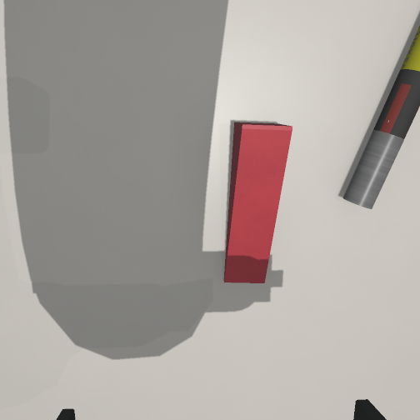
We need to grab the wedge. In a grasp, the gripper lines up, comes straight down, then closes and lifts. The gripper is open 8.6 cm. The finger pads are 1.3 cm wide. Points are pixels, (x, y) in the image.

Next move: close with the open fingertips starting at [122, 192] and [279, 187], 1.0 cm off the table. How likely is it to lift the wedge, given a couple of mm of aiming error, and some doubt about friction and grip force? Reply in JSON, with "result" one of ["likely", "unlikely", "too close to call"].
{"result": "too close to call"}
